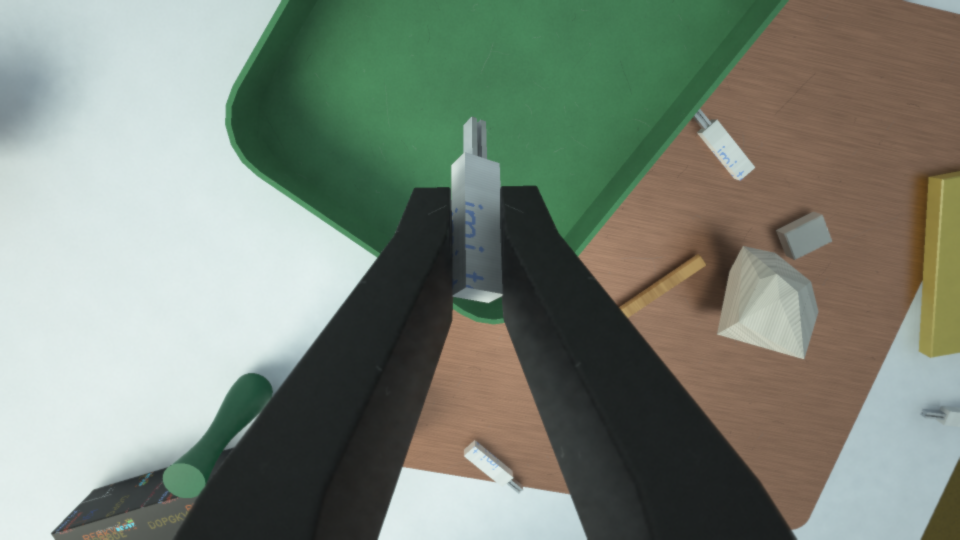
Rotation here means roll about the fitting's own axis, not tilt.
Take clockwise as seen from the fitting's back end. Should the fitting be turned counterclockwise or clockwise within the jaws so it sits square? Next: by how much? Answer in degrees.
31.3 deg counterclockwise
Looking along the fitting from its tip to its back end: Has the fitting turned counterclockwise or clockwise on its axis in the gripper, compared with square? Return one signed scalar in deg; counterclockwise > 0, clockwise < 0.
31.3
